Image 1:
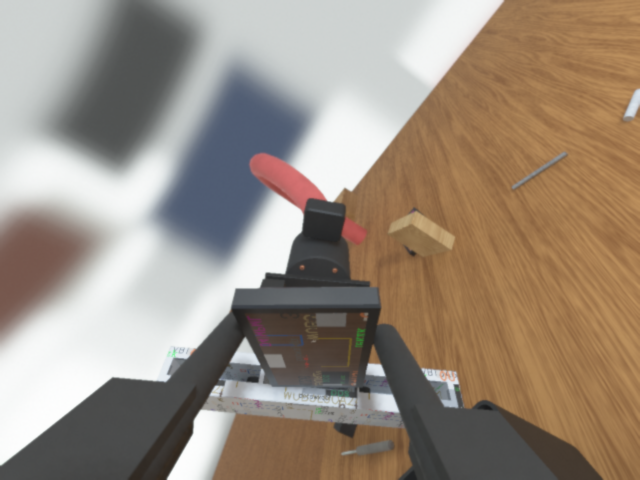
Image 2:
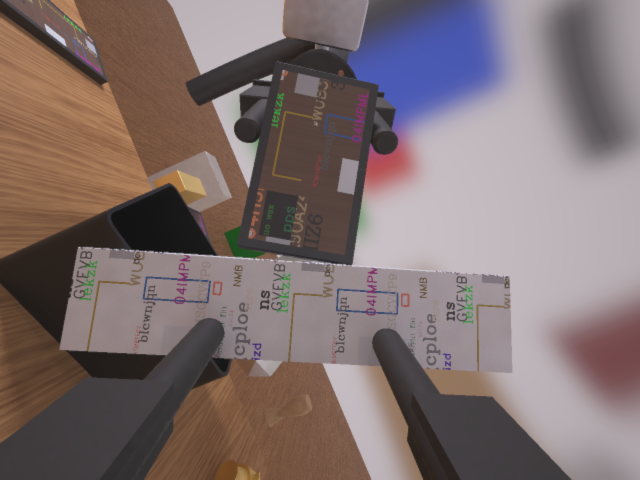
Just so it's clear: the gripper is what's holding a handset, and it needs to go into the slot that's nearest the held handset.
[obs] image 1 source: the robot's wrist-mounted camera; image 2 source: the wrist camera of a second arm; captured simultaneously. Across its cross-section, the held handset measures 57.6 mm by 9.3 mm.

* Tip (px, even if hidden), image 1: (317, 379)
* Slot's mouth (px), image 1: (309, 378)
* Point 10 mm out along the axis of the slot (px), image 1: (310, 373)
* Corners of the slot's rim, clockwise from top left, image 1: (266, 365), (354, 373), (354, 391), (262, 383)
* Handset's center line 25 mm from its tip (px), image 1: (315, 366)
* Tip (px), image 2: (295, 257)
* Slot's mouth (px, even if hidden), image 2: (304, 263)
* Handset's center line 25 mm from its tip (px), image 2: (303, 210)
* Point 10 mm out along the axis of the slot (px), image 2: (305, 243)
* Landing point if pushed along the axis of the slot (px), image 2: (294, 263)
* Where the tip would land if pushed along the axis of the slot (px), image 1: (316, 381)
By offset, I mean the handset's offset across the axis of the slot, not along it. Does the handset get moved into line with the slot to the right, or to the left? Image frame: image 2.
right
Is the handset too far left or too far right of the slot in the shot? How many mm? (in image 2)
Left, 5 mm
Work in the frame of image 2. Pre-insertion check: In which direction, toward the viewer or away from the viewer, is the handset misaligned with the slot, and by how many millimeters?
Away from the viewer, 1 mm
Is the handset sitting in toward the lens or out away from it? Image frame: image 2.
out
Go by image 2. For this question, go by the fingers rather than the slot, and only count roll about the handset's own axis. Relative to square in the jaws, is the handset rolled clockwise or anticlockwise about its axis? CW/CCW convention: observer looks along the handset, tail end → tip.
Anticlockwise
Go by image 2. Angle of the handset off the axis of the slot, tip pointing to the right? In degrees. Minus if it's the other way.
-6
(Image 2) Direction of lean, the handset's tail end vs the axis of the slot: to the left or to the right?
Right
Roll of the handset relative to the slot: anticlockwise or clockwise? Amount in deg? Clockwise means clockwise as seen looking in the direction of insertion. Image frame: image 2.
3 degrees anticlockwise
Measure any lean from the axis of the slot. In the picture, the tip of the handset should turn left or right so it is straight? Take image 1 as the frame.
left
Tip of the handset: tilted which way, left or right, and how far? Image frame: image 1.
6° to the right
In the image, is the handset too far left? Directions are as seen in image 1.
No
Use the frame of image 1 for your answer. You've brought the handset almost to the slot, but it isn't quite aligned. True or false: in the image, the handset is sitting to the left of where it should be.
False
